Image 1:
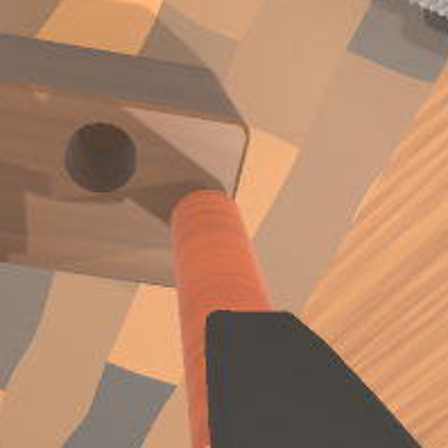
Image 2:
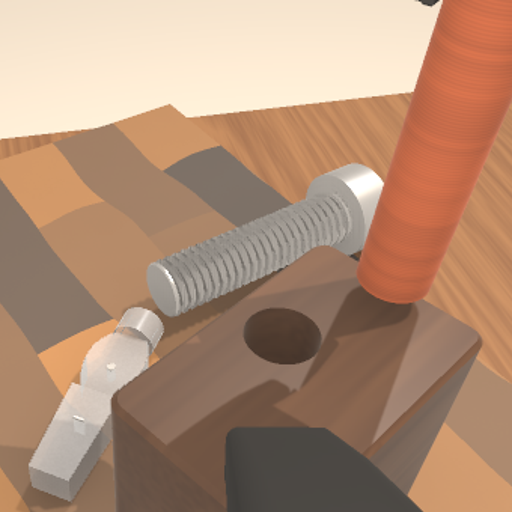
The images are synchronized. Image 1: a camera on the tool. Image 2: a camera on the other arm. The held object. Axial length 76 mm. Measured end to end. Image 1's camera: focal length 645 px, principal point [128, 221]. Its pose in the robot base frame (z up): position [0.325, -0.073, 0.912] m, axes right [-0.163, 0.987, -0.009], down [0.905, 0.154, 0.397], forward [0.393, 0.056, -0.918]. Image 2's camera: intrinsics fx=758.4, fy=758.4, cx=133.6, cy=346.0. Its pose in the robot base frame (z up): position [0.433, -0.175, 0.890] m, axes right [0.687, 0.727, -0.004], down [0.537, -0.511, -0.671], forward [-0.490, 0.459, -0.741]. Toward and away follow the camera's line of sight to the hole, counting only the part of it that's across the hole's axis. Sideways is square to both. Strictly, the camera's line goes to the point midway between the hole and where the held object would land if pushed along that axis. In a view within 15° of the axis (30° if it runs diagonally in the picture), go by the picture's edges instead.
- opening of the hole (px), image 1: [100, 158]
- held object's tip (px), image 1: [206, 222]
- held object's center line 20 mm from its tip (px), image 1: [214, 263]
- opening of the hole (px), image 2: [282, 335]
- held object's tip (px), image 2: [393, 277]
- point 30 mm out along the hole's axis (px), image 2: [304, 228]
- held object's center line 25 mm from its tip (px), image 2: [427, 186]
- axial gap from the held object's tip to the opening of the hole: 0.66 cm
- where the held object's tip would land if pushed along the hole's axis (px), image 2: [386, 298]
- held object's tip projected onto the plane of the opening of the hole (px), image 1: [203, 211]
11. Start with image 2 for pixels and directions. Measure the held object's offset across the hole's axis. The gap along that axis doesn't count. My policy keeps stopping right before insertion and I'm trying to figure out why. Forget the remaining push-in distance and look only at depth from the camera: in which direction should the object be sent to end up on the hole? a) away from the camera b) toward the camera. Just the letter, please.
b
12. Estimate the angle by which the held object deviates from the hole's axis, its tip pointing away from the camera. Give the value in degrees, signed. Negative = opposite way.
1.1
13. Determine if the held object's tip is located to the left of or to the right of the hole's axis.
right
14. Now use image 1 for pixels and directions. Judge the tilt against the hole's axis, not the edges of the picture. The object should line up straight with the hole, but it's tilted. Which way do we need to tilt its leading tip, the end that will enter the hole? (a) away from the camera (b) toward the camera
a
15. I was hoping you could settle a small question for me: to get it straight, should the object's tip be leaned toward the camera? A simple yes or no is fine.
No
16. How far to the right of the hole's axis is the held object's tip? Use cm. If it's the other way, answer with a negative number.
2.36
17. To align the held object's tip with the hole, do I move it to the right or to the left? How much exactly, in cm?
2.36 cm left
